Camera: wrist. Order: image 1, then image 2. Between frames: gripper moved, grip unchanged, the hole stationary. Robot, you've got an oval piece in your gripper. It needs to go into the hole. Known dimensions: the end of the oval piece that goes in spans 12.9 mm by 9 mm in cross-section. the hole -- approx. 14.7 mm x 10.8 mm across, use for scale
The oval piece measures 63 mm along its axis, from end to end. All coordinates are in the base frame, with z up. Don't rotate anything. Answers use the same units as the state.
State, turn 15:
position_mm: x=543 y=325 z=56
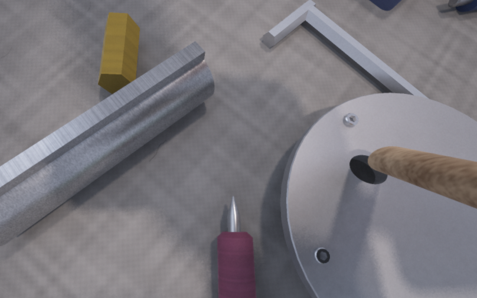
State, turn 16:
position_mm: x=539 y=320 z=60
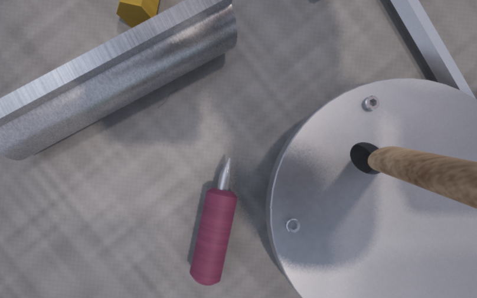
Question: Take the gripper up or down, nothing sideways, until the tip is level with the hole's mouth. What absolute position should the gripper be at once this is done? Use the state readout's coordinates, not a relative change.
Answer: x=539 y=320 z=53
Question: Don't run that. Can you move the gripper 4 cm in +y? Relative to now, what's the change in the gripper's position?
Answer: x=0 y=40 z=0
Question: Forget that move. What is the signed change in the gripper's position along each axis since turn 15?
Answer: x=-4 y=-5 z=4
